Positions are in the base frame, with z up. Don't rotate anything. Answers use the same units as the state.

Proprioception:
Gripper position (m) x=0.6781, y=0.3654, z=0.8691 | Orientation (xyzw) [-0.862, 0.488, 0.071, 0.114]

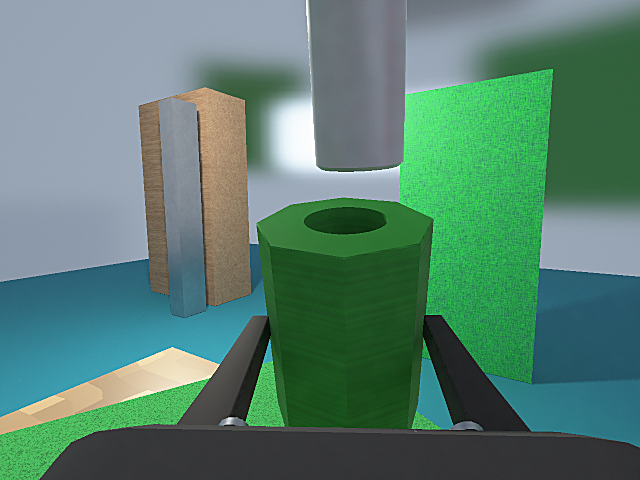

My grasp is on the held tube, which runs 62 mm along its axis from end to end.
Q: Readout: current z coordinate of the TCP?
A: 0.8691

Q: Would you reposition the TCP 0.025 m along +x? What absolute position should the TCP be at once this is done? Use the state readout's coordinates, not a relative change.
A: x=0.7031, y=0.3654, z=0.8691
